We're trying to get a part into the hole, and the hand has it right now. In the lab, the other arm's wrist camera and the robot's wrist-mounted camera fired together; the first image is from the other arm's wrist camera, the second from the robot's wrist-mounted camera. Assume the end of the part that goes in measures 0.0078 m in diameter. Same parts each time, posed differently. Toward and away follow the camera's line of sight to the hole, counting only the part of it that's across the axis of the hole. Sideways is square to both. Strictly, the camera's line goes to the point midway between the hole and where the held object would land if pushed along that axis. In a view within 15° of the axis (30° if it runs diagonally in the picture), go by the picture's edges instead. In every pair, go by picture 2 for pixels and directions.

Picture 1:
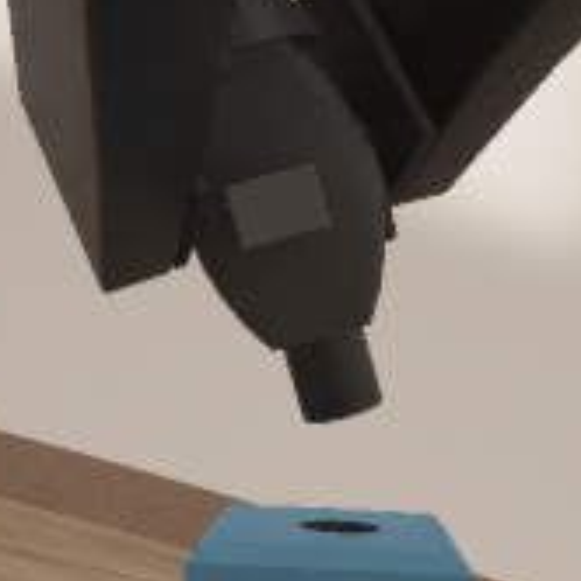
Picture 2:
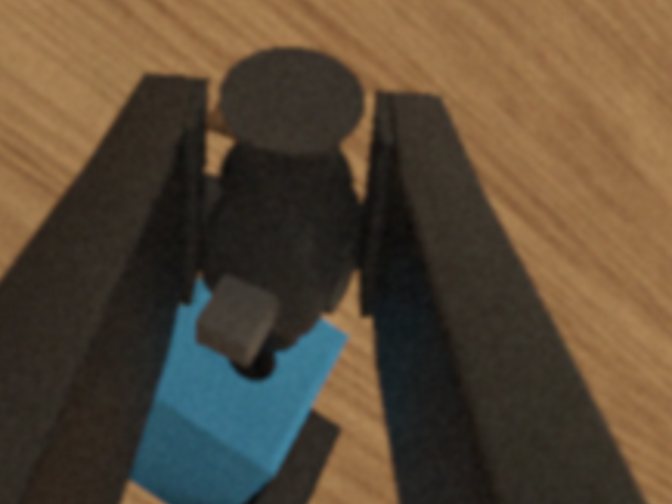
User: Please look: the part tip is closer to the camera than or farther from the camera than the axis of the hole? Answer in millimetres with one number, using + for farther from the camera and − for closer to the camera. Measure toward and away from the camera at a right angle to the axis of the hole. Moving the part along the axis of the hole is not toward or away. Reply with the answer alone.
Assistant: -1.6
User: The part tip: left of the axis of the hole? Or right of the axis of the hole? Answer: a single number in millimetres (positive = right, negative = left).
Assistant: 0.0

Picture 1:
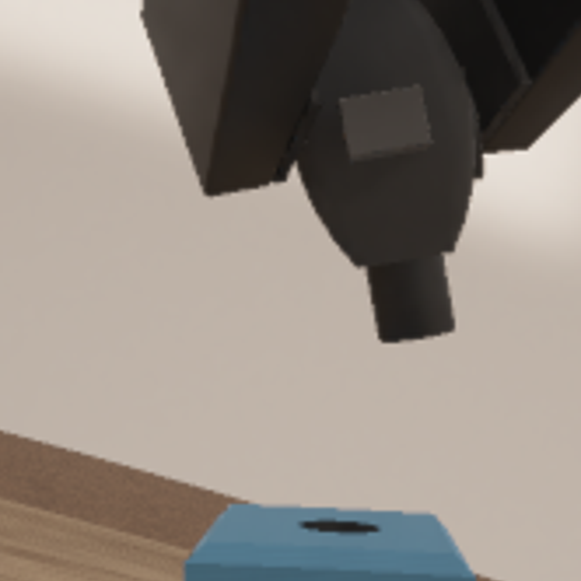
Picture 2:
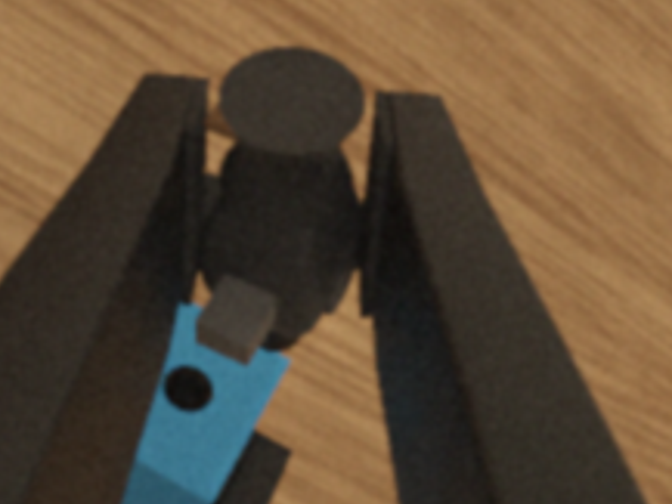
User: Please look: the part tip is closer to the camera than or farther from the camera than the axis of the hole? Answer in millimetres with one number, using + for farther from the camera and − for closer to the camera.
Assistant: +4.8
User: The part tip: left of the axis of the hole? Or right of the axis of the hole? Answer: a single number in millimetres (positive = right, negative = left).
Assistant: +6.8

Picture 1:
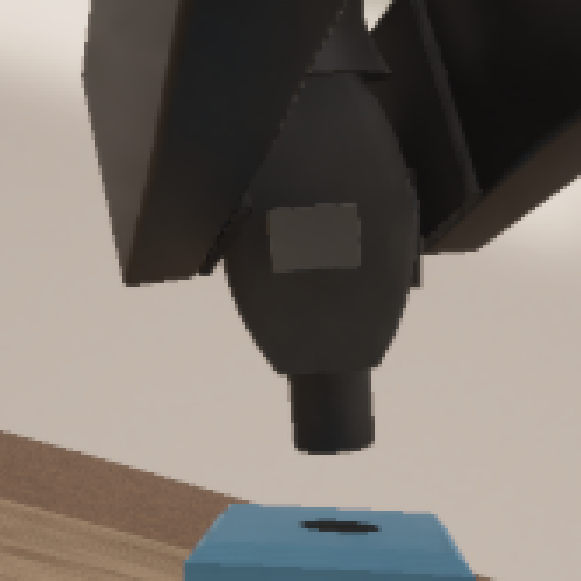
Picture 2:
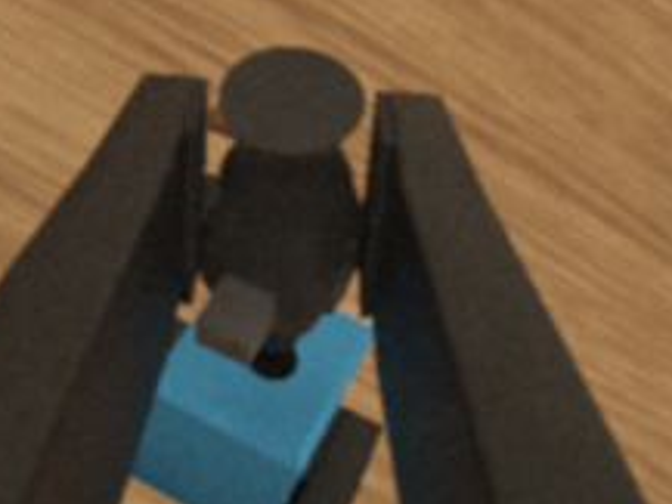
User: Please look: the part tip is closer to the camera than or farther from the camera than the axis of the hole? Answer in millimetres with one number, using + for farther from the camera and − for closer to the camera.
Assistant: -0.8
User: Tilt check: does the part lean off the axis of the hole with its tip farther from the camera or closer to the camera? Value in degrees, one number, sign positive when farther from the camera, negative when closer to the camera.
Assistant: +6
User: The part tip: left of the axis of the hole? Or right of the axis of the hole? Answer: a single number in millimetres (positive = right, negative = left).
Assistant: -1.0

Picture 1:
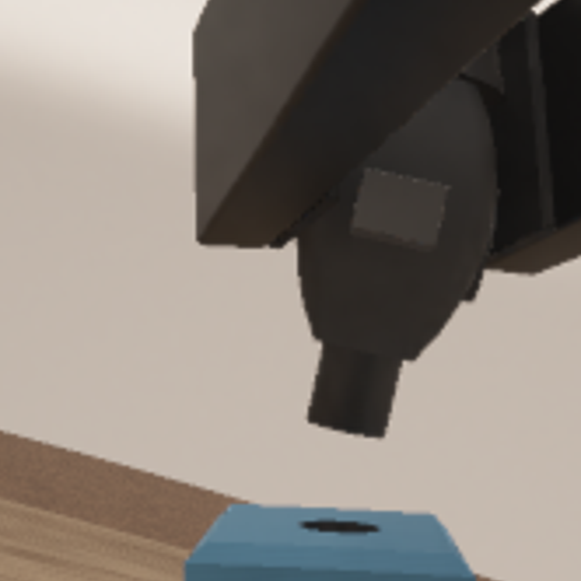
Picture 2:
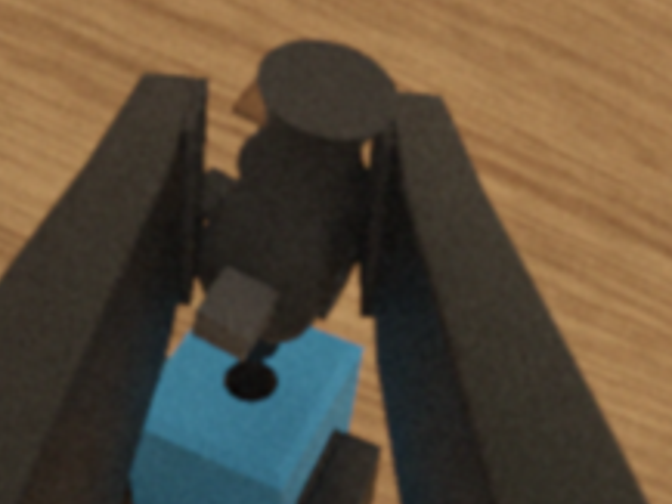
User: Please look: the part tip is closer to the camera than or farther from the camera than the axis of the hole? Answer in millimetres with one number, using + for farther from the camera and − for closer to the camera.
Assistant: -0.1
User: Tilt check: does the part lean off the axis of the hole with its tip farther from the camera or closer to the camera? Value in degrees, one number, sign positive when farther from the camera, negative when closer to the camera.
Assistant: +5
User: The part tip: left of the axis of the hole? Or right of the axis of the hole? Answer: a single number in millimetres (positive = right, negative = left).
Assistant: 0.0

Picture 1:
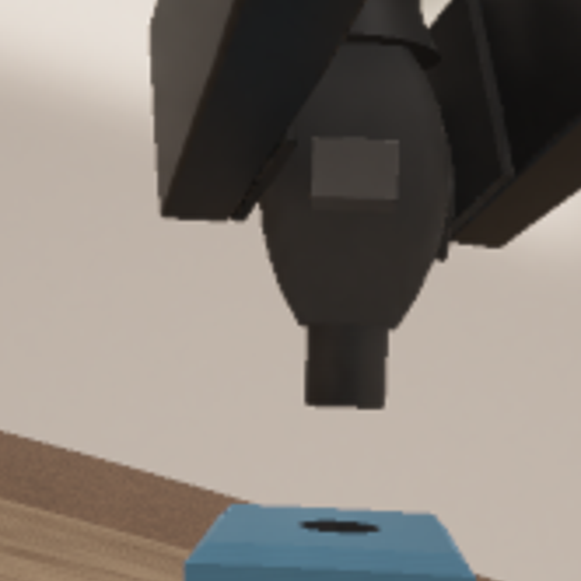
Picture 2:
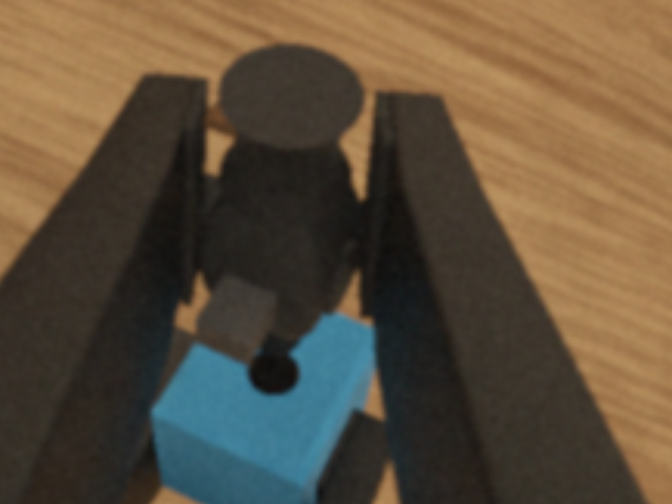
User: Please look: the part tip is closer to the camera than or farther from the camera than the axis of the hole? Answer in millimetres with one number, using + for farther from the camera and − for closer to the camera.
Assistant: 0.0
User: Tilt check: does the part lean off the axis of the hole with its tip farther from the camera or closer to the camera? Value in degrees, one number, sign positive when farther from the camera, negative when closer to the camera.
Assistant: -1
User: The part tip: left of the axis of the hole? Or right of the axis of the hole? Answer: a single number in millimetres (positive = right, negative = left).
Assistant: -0.2
